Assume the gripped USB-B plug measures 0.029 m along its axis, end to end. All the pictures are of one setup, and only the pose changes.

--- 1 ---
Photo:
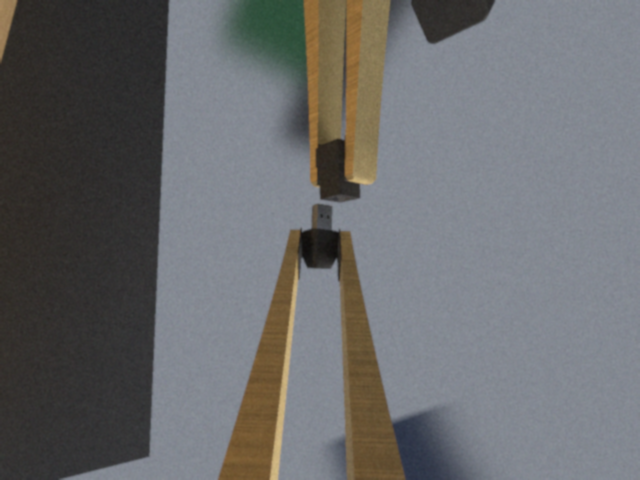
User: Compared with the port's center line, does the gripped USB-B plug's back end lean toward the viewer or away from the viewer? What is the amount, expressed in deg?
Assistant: 3.0 deg toward
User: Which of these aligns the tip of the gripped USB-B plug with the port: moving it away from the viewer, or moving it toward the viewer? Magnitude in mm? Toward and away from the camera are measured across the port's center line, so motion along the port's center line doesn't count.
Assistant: 9 mm toward
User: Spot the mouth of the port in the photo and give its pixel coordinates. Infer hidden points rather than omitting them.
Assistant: (340, 198)
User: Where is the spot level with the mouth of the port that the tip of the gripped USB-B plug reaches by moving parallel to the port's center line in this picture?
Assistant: (321, 203)

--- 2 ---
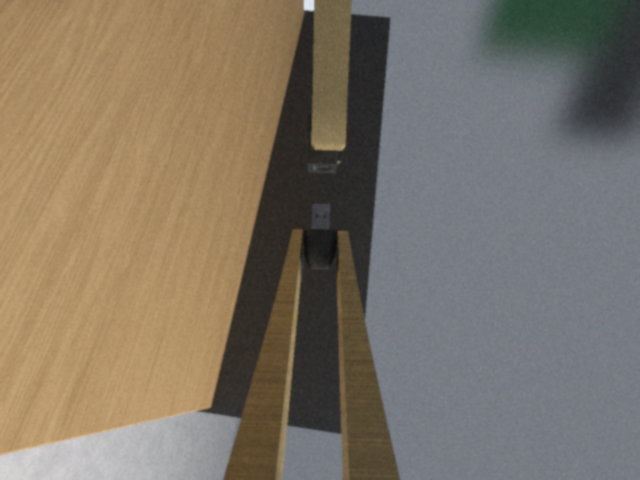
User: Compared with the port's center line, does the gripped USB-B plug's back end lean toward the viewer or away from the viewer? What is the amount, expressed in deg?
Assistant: 0.0 deg
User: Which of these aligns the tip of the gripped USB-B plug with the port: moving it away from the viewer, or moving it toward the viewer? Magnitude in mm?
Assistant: 0 mm
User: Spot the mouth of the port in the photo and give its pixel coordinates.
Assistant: (322, 168)
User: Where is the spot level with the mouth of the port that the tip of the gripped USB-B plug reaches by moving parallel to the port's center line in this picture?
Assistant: (322, 168)

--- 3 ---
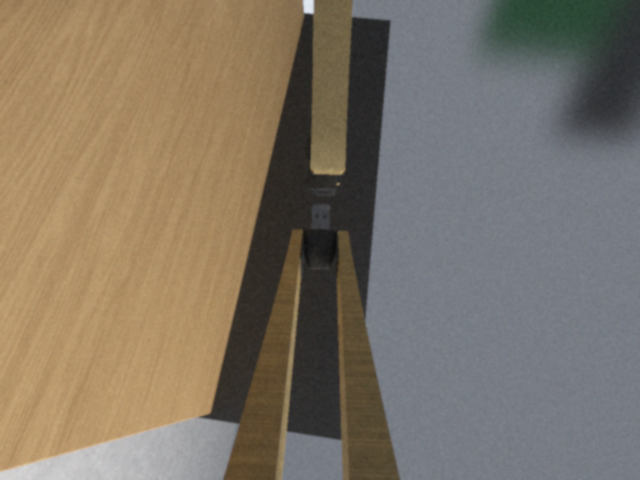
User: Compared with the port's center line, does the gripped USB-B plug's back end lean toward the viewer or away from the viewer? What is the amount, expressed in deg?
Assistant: 0.0 deg
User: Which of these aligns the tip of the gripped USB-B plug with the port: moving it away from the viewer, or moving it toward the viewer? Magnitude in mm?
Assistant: 0 mm
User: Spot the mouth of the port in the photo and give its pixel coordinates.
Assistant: (321, 191)
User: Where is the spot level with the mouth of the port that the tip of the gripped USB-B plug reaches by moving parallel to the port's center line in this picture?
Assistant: (321, 191)

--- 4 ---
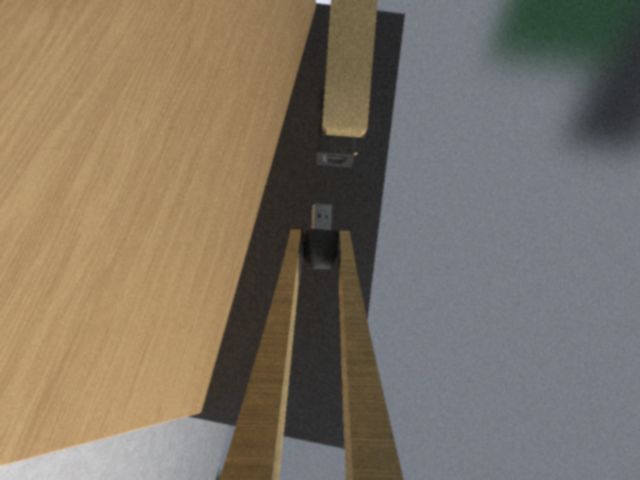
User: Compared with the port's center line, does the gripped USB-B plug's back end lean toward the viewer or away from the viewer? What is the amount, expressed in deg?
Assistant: 0.1 deg toward
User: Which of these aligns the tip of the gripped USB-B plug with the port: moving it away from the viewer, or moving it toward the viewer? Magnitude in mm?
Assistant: 34 mm toward
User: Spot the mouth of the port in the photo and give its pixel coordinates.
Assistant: (334, 160)
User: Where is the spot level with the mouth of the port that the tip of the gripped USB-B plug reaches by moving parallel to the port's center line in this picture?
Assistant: (322, 185)

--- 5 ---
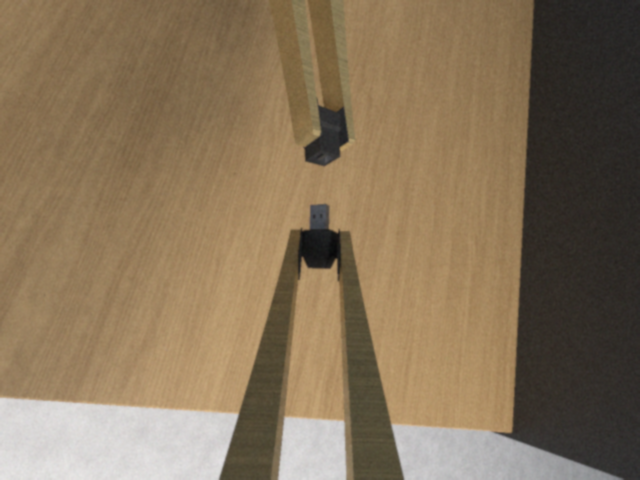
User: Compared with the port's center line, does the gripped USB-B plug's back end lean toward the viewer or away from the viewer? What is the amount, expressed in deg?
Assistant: 4.4 deg away
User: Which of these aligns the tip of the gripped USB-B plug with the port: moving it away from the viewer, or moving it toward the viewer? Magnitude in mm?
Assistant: 4 mm away
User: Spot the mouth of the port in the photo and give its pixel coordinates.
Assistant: (322, 158)
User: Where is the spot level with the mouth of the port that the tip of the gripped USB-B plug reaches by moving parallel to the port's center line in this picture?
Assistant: (317, 155)

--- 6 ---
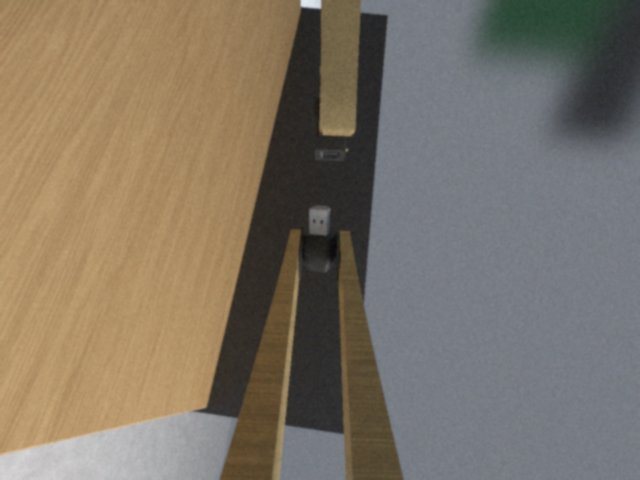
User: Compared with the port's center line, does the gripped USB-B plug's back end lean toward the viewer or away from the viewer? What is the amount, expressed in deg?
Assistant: 24.2 deg away
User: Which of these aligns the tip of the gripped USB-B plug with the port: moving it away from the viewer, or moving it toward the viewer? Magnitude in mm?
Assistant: 1 mm toward
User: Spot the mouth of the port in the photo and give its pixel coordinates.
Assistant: (329, 155)
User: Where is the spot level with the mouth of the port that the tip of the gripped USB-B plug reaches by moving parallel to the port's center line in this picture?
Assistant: (322, 156)
